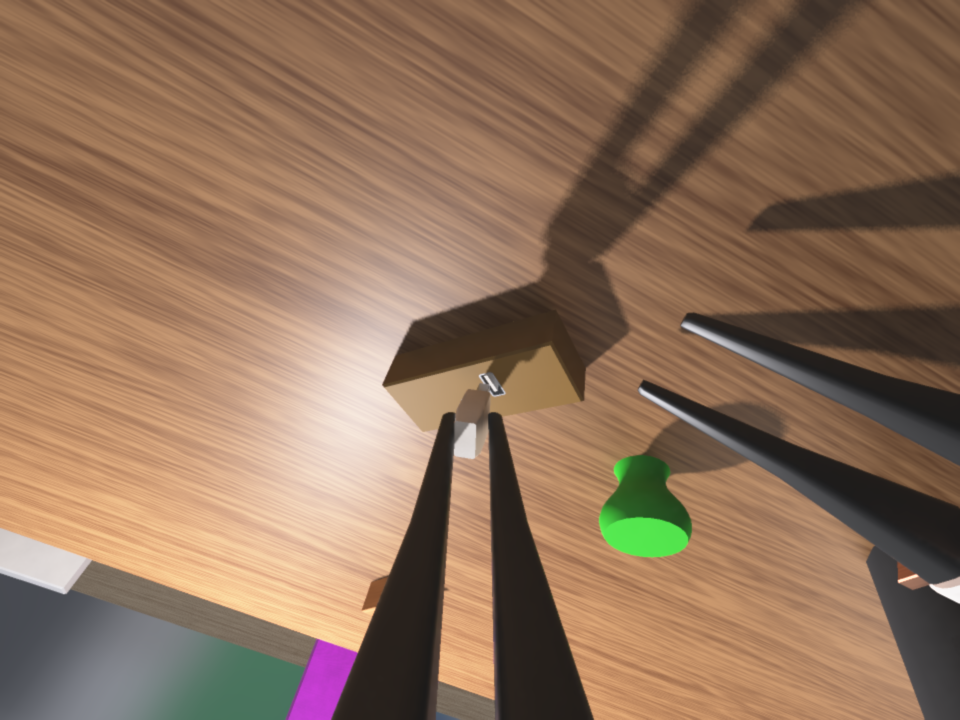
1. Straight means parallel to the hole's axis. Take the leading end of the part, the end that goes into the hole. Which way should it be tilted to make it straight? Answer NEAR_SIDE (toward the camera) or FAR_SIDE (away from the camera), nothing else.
NEAR_SIDE
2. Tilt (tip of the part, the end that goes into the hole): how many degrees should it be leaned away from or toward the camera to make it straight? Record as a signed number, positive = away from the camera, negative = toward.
-19°
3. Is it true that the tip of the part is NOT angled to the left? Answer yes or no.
yes
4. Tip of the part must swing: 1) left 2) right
1
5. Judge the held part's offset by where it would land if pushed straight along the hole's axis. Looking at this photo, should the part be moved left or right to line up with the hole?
It should be moved right.
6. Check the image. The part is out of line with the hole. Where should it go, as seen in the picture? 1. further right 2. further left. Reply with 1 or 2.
1
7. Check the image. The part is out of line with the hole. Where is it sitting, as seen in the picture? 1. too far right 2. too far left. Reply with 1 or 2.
2
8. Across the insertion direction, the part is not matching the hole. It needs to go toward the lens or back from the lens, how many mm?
Toward the lens, 3.6 mm.
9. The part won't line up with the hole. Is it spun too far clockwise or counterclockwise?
It's spun 26° too far clockwise.
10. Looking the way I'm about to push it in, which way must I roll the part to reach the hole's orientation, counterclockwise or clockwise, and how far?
Counterclockwise, 26°.
